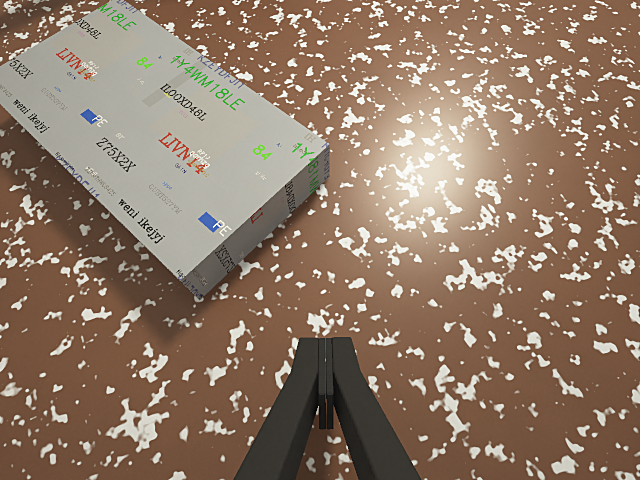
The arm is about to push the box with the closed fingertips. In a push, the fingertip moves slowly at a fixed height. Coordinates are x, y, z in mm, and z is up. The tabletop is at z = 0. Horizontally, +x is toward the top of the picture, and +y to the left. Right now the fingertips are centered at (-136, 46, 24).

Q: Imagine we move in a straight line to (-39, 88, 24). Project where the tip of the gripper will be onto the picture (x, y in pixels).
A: (241, 156)

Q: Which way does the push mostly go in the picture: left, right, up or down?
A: up

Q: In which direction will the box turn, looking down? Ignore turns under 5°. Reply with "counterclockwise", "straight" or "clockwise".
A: counterclockwise
